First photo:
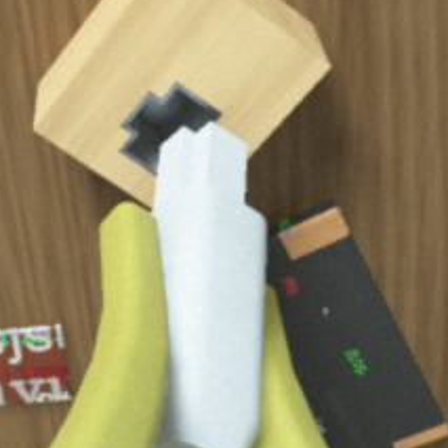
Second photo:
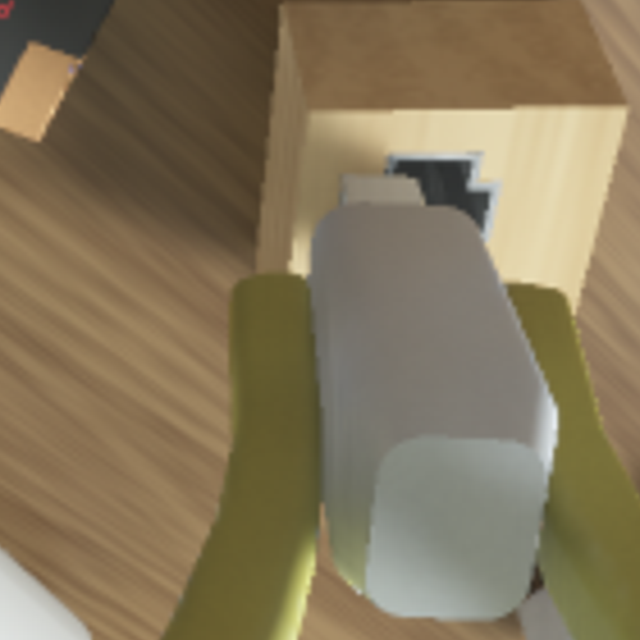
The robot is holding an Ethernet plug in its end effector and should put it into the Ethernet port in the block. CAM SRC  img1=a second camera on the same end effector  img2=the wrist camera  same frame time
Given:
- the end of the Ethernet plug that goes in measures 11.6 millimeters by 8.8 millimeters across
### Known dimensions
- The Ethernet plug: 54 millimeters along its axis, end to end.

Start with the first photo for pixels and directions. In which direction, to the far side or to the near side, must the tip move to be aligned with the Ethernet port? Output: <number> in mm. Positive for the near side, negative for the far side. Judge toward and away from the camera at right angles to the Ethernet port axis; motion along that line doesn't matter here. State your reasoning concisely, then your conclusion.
The first photo: tip at (202, 154), Ethernet port at (169, 132)
The second photo: tip at (371, 236), Ethernet port at (424, 213)
Let g be the gap along the axis, d the offset away from the first photo's camera, and s the offset to the right in the first photo
s ≈ 4.1 mm
In the first photo it looks 3.6 mm out along the axis: 0.42 g + 0.91 d - 0.03 s = 3.6
In the second photo it looks 0.5 mm out along the axis: 0.65 g - 0.69 d + 0.33 s = 0.5
Solving: g = 2.0 mm, d = 3.2 mm
Answer: 3.2

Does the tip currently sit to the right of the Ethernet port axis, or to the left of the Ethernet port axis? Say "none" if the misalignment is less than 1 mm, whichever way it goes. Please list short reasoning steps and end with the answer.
Tip at (202, 154), Ethernet port at (169, 132)
Gap along the axis ≈ 2.1 mm
Pushed straight in, it lands at (201, 147)
Its miss has a component of 28.8 px right
Scale that way ≈ 6.98 px/mm
Offset = 28.8 / 6.98 = 4.1 mm
Answer: Right

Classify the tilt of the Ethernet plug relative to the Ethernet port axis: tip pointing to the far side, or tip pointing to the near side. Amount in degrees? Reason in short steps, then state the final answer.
Tip at (202, 154)
30 mm back along its center line: (188, 316)
If it were straight, that would be at (219, 262)
The difference has a component of 56.8 px to the far side
At about 6.67 px/mm, that's 56.8 / 6.67 = 8.5 mm
Its rear end leans asin(8.5 / 30) = 16° that way, so its tip points to the near side
Answer: 16 deg to the near side

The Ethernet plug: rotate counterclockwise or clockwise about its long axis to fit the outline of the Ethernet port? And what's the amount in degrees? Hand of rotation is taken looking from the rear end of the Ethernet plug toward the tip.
1 deg counterclockwise

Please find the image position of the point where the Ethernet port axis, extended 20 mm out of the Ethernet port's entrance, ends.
(177, 197)

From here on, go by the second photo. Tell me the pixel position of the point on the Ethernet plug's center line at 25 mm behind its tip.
(403, 350)

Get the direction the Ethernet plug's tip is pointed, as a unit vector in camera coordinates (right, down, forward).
[0.03, -0.44, 0.90]

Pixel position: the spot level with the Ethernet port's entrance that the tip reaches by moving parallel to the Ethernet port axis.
(367, 221)
